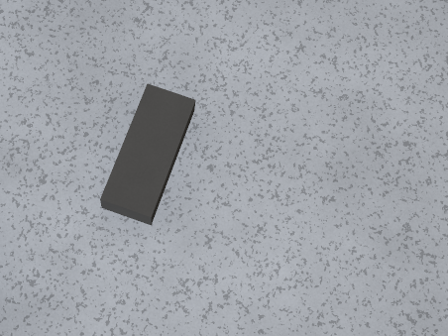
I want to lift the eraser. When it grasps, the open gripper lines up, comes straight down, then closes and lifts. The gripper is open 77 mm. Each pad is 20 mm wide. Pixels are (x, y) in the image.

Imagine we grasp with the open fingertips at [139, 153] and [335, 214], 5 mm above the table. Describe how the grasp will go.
A finger hits the eraser on the way in.
